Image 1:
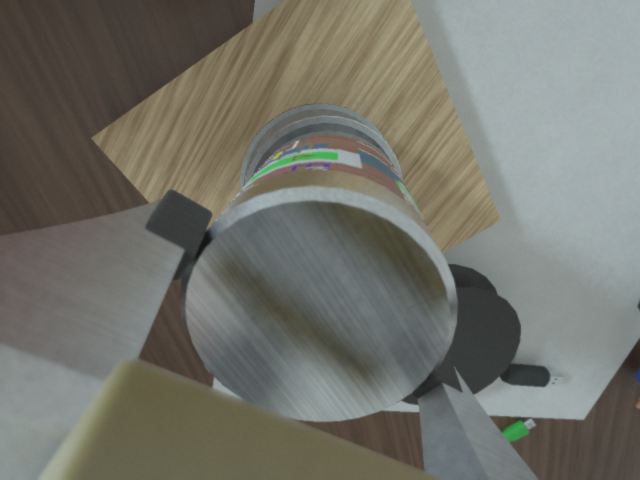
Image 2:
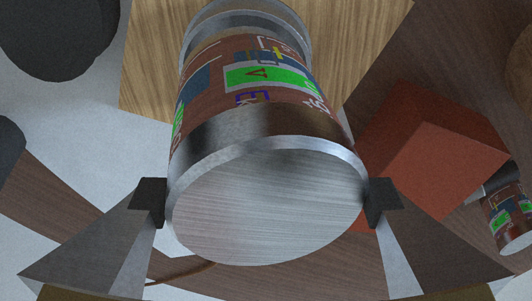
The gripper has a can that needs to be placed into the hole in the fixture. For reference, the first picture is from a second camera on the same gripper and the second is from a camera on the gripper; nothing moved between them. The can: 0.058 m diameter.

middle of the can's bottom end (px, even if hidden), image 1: (328, 208)
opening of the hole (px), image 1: (324, 199)
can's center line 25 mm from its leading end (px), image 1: (325, 233)
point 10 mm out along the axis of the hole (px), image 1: (328, 209)
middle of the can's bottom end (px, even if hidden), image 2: (243, 84)
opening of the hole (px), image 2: (244, 73)
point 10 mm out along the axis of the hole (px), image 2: (243, 84)
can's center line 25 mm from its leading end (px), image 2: (249, 116)
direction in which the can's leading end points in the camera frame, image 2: [-0.16, -0.67, 0.73]
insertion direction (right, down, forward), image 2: [0.00, -0.72, 0.69]
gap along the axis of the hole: 9.5 mm
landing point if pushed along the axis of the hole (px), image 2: (244, 73)
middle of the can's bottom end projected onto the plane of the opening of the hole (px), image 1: (325, 199)
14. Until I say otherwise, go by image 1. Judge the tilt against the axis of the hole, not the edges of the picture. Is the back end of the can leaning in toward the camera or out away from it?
toward
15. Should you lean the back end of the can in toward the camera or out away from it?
away
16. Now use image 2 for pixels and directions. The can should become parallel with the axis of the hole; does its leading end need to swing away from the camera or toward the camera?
toward
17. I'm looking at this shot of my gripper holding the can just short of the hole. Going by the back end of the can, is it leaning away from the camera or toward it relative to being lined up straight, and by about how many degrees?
Toward the camera, 5°
